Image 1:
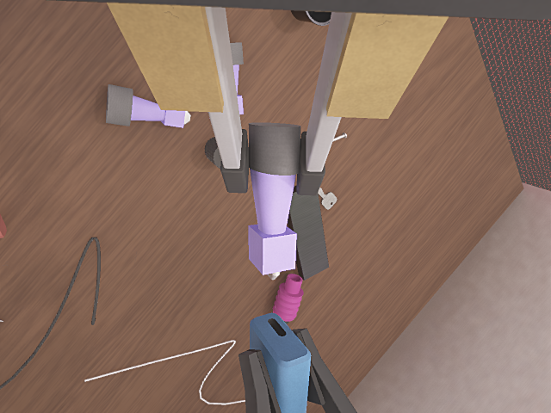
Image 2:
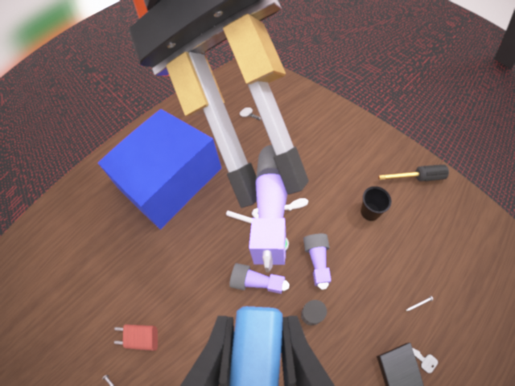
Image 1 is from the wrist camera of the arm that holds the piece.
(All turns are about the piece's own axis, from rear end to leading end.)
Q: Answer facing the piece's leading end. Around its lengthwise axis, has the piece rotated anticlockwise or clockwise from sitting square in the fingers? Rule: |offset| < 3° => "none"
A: clockwise
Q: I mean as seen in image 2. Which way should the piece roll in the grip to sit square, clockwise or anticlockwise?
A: anticlockwise
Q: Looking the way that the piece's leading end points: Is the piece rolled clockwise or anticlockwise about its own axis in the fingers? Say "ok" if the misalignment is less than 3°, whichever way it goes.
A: anticlockwise
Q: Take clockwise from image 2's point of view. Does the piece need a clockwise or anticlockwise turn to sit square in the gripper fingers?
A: anticlockwise
